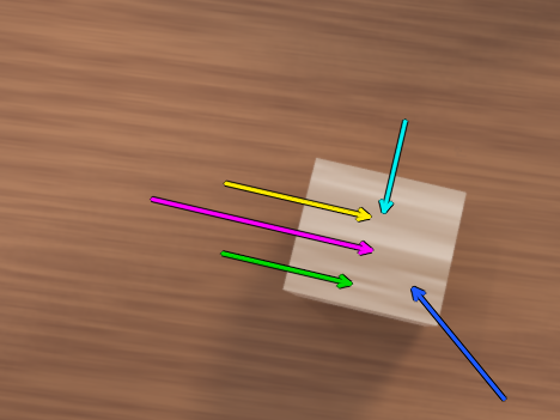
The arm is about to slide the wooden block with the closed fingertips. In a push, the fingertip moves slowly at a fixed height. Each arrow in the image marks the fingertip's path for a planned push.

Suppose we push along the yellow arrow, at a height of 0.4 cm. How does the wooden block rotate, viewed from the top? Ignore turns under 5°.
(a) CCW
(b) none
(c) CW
c
